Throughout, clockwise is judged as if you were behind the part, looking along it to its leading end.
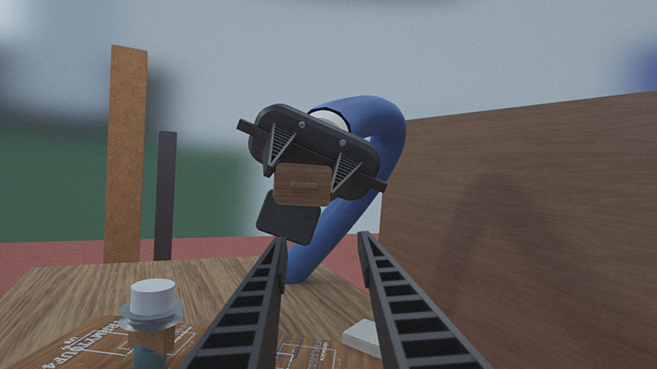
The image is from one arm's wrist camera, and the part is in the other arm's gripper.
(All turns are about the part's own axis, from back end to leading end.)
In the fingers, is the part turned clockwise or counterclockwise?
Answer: Clockwise
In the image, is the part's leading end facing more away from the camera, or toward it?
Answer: Toward
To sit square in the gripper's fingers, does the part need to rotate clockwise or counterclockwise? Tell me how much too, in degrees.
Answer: Counterclockwise, 20°
